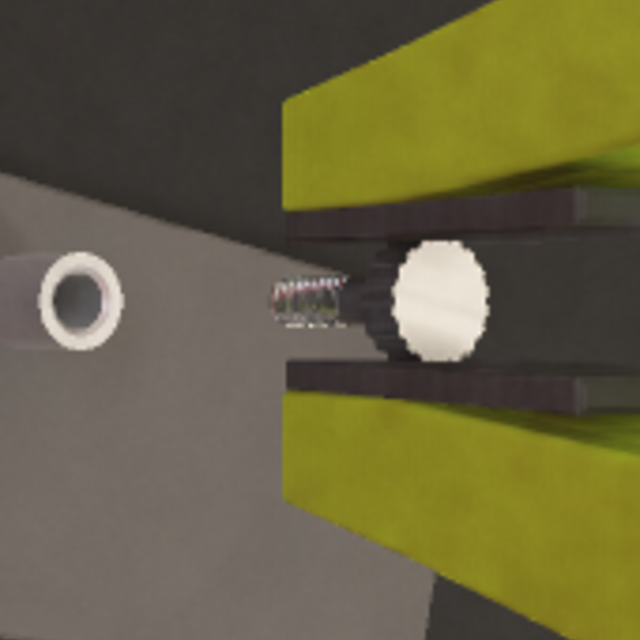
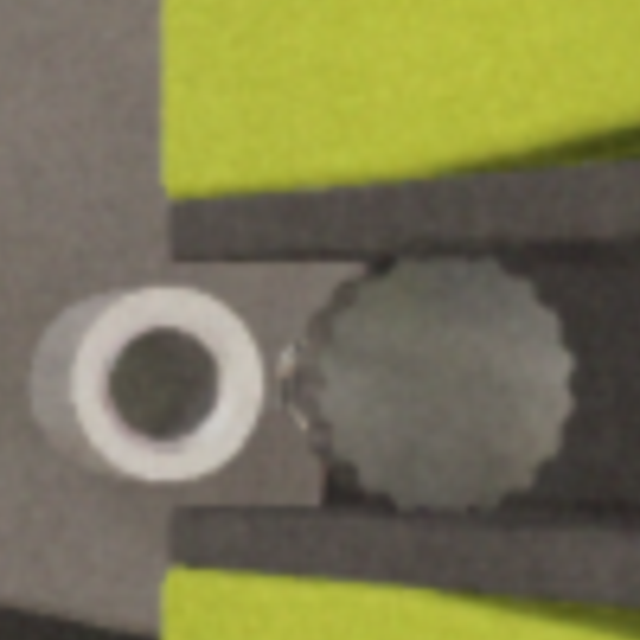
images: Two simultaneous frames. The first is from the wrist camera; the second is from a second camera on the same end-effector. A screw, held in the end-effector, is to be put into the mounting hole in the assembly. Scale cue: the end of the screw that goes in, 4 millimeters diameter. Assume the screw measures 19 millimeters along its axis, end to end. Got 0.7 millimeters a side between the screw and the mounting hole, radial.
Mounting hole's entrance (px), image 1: (81, 301)
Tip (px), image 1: (287, 301)
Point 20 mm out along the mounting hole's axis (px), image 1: (206, 301)
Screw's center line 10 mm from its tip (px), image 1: (365, 301)
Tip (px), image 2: (320, 384)
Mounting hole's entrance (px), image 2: (168, 383)
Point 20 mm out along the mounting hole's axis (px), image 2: (266, 384)
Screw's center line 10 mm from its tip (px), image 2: (384, 384)
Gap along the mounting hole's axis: 30.9 mm
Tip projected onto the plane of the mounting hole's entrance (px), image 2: (161, 383)
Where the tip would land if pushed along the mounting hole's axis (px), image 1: (84, 301)
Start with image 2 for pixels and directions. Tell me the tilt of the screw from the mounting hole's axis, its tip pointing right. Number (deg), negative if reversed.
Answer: 0
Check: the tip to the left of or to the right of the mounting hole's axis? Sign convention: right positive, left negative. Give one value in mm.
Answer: -0.3
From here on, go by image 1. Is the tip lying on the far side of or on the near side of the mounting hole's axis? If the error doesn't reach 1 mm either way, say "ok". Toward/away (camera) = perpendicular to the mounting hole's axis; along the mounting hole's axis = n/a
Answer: ok
